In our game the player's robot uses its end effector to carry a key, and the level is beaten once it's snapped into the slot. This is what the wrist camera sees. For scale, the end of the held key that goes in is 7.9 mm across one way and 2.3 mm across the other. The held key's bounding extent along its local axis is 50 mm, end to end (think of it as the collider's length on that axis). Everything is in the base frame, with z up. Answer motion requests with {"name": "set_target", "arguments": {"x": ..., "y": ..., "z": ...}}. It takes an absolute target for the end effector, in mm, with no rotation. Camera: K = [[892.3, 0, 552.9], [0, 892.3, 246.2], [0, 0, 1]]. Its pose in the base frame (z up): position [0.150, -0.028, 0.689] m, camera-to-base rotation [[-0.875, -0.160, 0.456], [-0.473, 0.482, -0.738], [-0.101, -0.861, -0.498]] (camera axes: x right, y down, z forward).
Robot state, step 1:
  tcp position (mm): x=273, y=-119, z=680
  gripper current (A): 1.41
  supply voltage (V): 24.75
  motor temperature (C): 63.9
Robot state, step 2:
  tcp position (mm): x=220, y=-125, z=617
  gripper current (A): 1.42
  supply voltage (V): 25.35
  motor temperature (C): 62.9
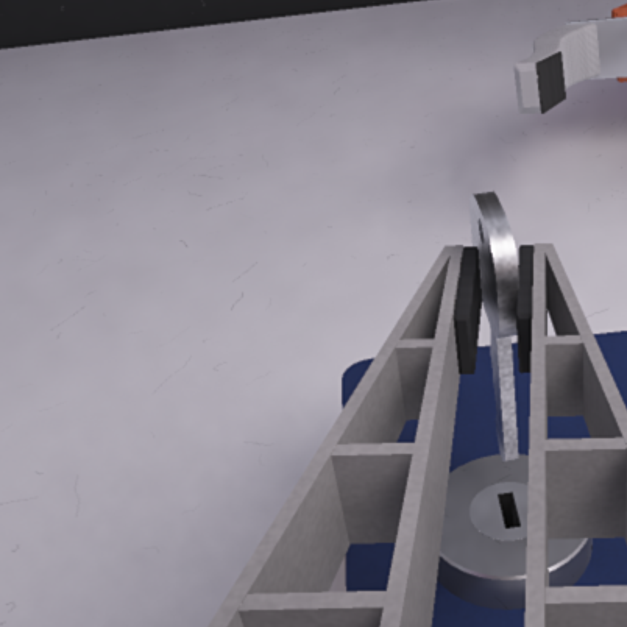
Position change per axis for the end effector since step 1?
x=-53, y=-6, z=-63

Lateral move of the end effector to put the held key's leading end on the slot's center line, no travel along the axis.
{"name": "set_target", "arguments": {"x": 218, "y": -122, "z": 617}}

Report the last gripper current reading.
1.42 A
